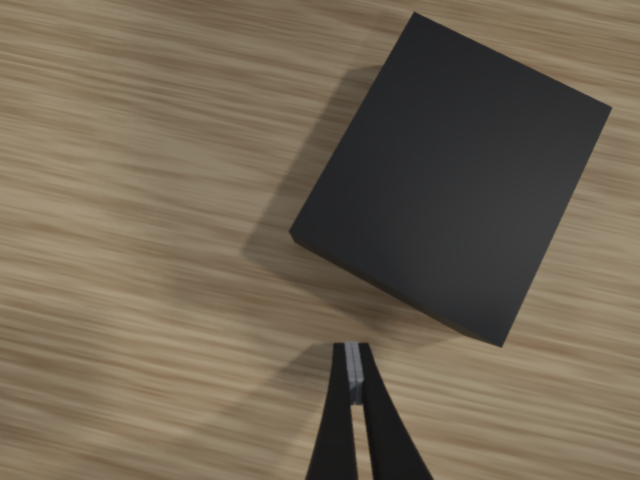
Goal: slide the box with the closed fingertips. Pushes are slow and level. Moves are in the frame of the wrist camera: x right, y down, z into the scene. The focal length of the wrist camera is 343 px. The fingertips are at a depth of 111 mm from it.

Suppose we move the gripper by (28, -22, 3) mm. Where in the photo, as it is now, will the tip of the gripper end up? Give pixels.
(434, 284)

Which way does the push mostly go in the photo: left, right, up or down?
right

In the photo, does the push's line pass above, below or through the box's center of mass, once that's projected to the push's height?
Below it

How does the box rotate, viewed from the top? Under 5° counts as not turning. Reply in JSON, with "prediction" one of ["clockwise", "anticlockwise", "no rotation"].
{"prediction": "anticlockwise"}
